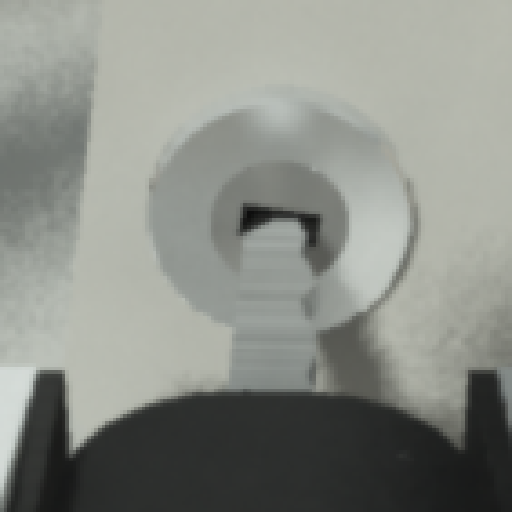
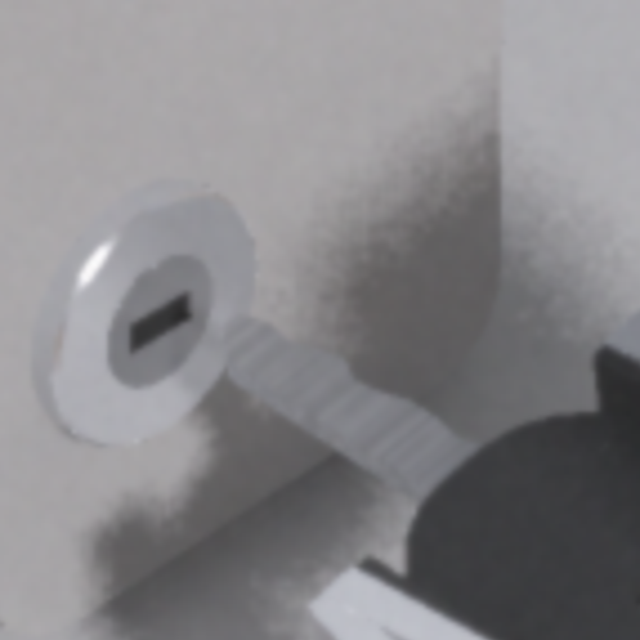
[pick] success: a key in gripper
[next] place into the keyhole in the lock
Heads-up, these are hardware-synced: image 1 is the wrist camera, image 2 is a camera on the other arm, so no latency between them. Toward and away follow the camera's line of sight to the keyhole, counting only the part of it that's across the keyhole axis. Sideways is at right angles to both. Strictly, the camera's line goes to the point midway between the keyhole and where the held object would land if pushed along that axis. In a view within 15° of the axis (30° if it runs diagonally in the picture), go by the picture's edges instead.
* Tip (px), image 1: (285, 234)
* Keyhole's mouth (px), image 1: (279, 225)
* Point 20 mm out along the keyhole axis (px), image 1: (278, 335)
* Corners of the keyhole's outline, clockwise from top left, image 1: (242, 203), (321, 215), (315, 246), (237, 234)
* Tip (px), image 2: (232, 331)
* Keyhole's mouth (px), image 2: (160, 321)
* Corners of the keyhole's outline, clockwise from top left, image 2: (129, 324), (190, 288), (191, 318), (130, 354)
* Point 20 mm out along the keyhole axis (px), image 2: (318, 420)
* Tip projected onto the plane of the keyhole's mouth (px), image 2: (158, 285)
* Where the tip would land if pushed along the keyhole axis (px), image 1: (285, 186)
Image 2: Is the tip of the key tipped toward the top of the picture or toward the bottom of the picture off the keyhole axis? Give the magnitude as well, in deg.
1 degree up
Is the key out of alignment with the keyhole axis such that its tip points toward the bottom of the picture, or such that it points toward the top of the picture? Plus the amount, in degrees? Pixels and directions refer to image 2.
1 degree up
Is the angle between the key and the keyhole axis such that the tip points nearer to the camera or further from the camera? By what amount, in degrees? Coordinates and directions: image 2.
1 degree further
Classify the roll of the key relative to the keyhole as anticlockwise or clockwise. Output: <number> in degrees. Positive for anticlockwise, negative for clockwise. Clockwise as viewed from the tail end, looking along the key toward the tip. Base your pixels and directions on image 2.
9
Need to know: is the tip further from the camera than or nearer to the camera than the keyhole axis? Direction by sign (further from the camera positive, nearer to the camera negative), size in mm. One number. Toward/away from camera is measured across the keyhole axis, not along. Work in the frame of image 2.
-2.9
